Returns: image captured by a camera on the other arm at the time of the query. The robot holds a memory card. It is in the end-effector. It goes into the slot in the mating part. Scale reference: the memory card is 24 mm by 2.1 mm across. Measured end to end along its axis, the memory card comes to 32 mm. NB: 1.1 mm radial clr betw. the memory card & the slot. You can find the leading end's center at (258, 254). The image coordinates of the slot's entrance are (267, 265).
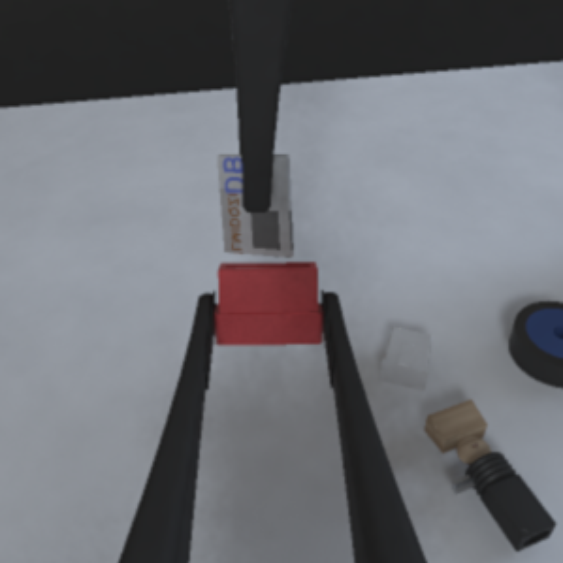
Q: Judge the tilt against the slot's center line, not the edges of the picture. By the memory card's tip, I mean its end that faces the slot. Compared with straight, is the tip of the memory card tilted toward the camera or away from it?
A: The tip is tilted 2° away from the camera.
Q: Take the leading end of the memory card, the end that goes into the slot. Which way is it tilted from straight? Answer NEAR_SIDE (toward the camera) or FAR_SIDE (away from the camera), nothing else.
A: FAR_SIDE
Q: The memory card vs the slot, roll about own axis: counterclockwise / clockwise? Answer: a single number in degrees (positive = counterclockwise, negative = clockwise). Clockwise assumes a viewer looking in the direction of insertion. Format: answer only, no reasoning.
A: -26
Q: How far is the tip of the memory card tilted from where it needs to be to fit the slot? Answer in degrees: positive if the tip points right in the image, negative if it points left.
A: +2°
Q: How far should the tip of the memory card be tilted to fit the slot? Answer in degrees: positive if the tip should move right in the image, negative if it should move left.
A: -2°
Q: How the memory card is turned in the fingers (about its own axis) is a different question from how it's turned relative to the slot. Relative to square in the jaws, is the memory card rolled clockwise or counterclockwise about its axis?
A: Clockwise
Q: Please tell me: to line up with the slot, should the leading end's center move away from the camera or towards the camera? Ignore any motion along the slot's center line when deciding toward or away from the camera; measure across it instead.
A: Towards
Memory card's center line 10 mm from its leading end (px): (256, 224)
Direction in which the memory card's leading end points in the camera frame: [0.06, 0.96, 0.27]
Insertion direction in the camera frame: [0.02, 0.97, 0.23]
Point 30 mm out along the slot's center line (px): (266, 168)
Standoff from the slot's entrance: 2 mm
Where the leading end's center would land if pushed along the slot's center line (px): (258, 259)
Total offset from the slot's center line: 9 mm
